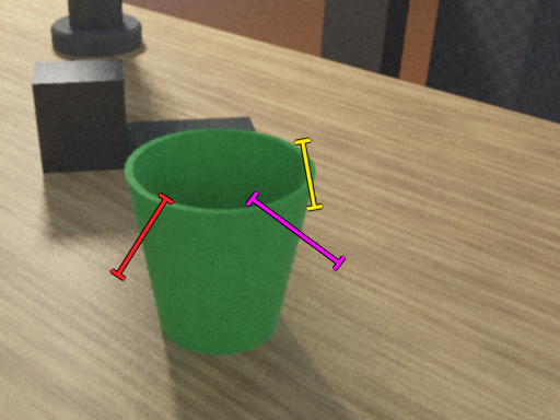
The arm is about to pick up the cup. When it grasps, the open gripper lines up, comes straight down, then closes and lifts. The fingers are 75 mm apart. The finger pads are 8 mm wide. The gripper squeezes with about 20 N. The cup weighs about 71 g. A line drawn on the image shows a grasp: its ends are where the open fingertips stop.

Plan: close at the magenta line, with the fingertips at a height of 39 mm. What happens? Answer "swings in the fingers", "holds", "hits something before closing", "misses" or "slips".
slips
